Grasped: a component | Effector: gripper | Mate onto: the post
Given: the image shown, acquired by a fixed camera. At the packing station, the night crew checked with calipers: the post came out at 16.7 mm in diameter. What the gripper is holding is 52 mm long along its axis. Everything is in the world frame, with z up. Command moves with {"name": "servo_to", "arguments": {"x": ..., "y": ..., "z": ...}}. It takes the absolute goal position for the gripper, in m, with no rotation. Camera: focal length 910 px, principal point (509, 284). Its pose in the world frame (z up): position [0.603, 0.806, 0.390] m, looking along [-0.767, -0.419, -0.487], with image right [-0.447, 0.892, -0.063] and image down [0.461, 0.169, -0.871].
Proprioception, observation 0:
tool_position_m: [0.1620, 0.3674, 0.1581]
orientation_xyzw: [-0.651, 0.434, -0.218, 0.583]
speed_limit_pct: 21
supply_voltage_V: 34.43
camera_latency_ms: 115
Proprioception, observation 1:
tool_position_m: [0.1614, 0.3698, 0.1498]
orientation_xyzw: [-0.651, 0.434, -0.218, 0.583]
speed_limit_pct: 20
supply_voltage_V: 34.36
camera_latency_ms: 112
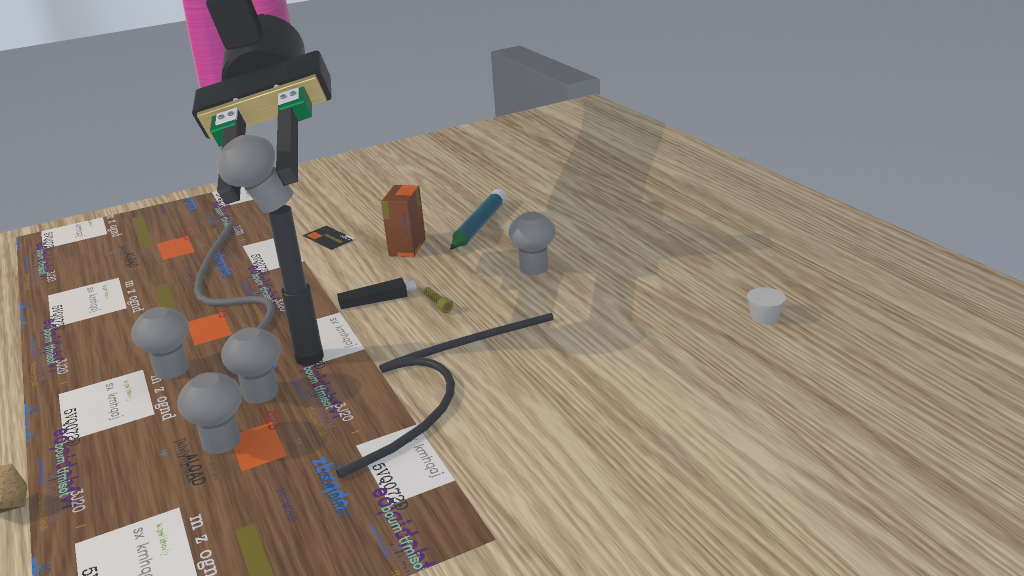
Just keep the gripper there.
{"name": "servo_to", "arguments": {"x": 0.1614, "y": 0.3698, "z": 0.1498}}

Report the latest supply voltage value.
34.36 V

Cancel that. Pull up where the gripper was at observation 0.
[0.1620, 0.3674, 0.1581]
